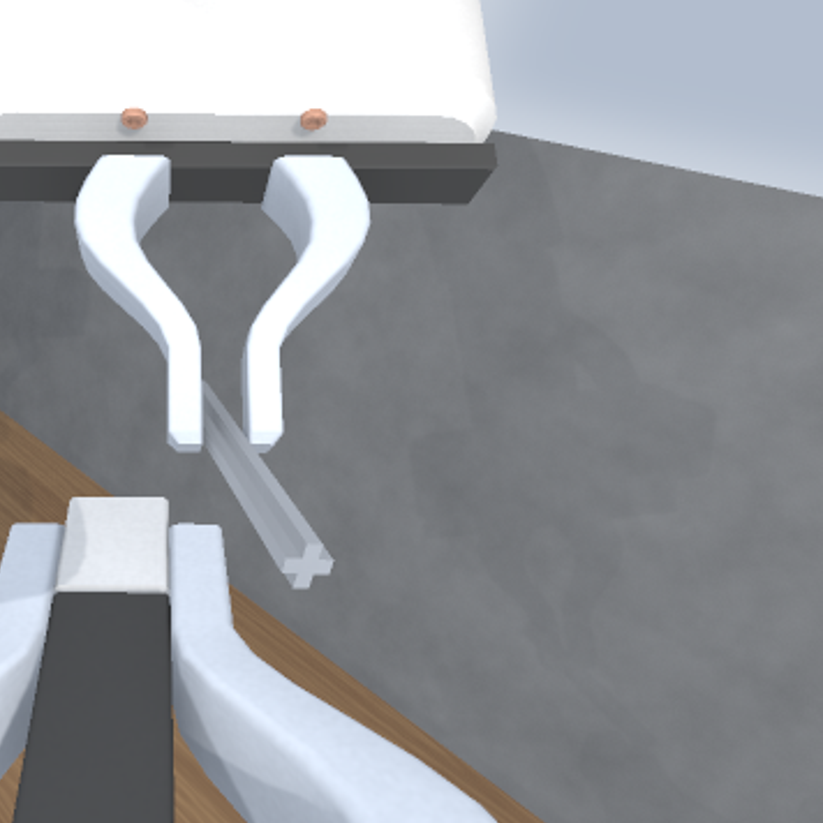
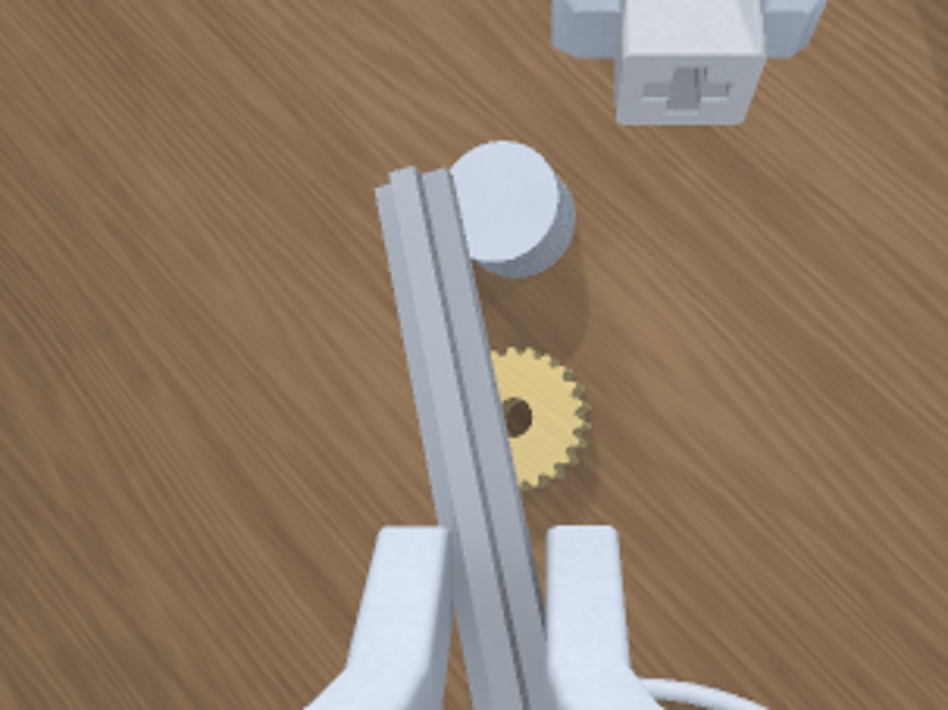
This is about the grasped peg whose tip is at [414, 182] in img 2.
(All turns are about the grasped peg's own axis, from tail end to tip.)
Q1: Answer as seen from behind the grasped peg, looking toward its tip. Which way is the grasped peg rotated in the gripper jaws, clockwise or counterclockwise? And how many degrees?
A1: Counterclockwise, 11.9 degrees

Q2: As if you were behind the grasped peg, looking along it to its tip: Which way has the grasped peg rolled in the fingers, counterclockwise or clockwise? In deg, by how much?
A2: Counterclockwise, 11.9 degrees

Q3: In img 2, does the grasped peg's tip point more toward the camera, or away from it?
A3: Away

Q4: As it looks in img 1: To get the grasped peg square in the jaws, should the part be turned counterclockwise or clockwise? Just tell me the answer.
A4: Counterclockwise
